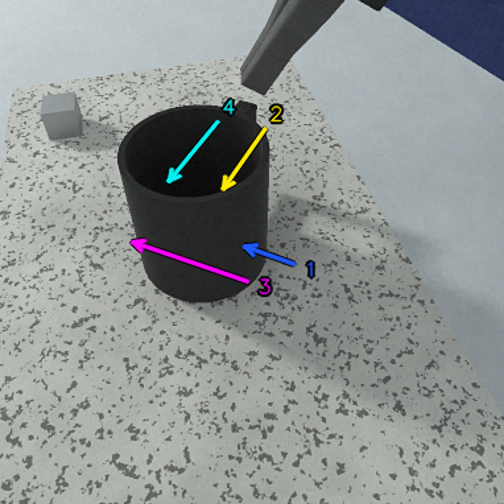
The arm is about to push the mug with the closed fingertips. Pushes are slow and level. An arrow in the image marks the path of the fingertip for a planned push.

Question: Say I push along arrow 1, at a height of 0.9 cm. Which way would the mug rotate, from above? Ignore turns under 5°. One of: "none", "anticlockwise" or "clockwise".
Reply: none
